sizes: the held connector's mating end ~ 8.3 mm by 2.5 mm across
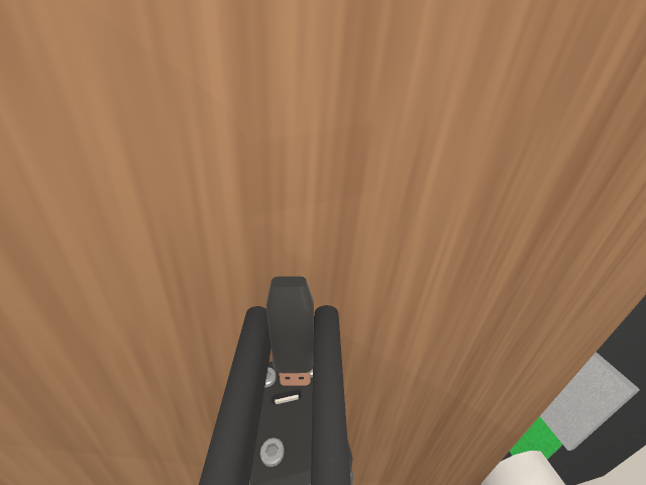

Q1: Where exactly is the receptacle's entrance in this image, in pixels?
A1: (286, 396)

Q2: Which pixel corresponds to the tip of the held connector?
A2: (295, 381)

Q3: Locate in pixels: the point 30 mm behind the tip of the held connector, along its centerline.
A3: (289, 297)

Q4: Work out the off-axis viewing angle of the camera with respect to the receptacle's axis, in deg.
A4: 30 degrees

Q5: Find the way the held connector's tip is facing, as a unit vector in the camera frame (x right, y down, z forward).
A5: [-0.01, 0.86, 0.50]

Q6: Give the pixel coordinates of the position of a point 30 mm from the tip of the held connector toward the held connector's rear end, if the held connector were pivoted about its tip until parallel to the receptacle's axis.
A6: (286, 302)

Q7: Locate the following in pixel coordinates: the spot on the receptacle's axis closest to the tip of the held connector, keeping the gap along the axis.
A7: (284, 382)

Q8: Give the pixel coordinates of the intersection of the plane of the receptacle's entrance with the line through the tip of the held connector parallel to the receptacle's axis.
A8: (296, 395)

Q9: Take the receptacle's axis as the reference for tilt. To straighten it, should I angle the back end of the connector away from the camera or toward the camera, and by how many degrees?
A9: Toward the camera, 3 degrees

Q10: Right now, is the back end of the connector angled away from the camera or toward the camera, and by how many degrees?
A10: Away from the camera, 3 degrees

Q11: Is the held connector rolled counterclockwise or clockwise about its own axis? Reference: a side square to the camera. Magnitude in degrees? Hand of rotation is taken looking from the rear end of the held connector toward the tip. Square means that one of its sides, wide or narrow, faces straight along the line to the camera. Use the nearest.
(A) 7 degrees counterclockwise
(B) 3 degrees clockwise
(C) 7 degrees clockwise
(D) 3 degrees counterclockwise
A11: C

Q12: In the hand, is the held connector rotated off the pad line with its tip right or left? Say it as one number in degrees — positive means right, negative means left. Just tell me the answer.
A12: -1

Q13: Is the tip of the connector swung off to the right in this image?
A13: No.

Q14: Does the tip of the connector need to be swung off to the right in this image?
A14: Yes.

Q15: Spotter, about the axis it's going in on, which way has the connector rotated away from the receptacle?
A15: Clockwise

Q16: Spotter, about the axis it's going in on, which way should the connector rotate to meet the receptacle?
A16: Counterclockwise
